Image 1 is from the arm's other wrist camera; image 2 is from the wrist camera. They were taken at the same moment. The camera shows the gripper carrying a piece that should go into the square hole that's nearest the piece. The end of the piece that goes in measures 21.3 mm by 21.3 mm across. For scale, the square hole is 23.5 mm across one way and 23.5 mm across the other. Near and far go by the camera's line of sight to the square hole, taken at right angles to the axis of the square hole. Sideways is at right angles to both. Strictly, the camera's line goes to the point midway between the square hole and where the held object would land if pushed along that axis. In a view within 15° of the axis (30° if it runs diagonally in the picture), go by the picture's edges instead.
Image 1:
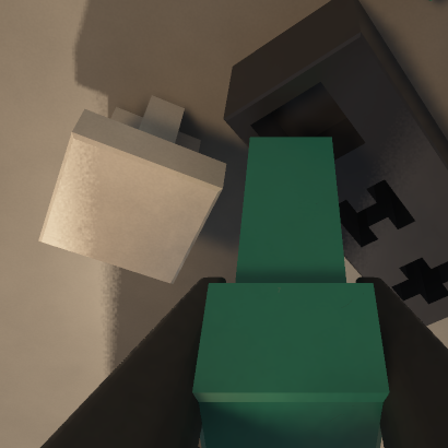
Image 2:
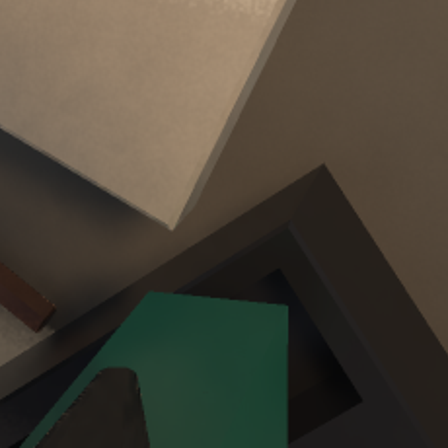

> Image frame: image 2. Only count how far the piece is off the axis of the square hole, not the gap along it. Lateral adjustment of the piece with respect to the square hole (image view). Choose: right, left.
Right
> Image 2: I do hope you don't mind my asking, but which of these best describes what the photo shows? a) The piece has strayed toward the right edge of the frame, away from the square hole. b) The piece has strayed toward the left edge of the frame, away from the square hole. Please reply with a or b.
b
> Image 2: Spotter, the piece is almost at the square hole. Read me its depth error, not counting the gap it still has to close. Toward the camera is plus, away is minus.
+2.7 mm
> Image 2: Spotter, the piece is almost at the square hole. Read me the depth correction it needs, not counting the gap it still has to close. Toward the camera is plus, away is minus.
-2.7 mm
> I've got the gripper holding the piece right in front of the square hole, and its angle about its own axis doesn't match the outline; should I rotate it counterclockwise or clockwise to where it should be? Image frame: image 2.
Rotate it 35° counterclockwise.
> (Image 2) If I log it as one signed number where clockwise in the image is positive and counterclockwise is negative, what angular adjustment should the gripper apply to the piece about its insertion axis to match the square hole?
-35°
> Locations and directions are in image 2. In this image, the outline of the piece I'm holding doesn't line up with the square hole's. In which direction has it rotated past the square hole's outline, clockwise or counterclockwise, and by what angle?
Clockwise, 35°.
